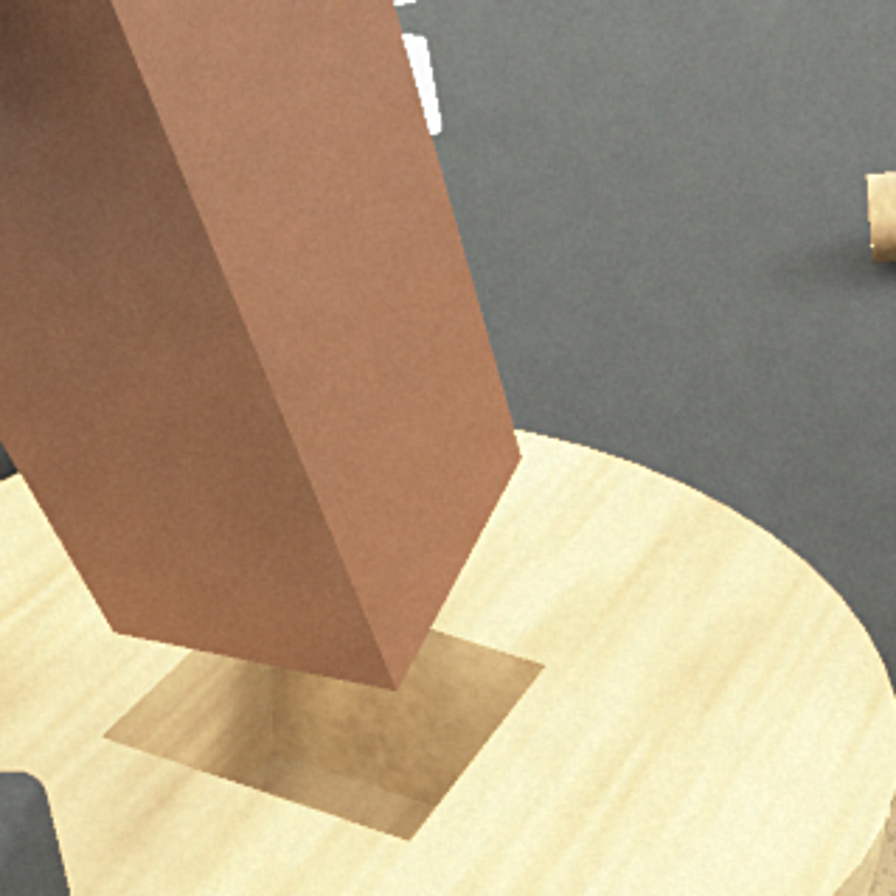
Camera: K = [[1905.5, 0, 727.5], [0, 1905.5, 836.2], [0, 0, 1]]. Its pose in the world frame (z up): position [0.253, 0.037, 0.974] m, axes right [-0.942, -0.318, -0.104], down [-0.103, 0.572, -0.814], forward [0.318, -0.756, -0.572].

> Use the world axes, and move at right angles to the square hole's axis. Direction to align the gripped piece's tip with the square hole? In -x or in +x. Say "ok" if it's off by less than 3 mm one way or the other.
ok
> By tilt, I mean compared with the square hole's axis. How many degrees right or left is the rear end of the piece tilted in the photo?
17° left.
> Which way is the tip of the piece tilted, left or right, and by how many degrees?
Right, 17 degrees
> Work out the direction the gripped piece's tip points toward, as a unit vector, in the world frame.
[0.09, -0.33, -0.94]
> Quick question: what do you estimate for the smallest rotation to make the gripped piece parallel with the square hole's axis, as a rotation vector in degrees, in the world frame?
[19, -9, 5]
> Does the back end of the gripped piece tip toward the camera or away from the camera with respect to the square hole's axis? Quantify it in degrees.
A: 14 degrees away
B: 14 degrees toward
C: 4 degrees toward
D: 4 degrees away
B
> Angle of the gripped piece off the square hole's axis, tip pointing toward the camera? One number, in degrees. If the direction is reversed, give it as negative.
-14
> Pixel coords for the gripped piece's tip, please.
[321, 543]
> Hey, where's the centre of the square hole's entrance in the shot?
[334, 699]
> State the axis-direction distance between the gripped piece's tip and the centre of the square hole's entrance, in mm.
12.4 mm
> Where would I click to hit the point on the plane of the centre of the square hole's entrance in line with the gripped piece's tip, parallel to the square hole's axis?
[320, 692]
